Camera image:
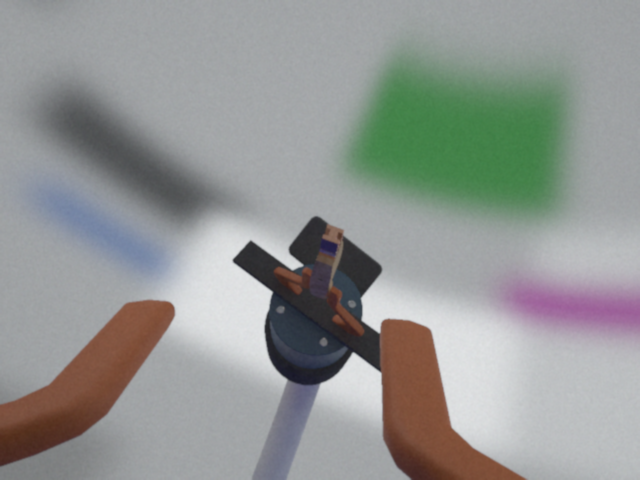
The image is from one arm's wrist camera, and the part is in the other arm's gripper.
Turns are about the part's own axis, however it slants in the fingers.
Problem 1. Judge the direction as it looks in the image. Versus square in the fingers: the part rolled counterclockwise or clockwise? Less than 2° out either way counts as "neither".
Counterclockwise
